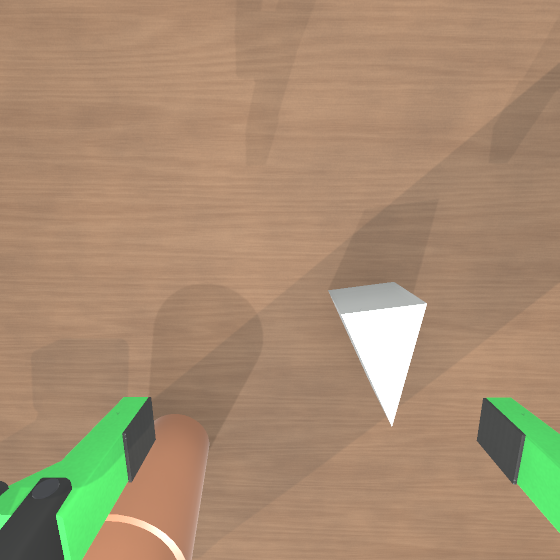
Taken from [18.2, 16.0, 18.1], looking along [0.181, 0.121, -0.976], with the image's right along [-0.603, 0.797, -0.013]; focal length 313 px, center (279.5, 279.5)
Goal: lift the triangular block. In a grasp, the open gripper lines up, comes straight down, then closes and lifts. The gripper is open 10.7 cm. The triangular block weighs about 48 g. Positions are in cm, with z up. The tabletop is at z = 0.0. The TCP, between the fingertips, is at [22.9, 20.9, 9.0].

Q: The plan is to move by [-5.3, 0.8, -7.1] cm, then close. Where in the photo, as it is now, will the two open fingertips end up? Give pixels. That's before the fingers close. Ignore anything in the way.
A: [274, 268] and [480, 268]

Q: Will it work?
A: No
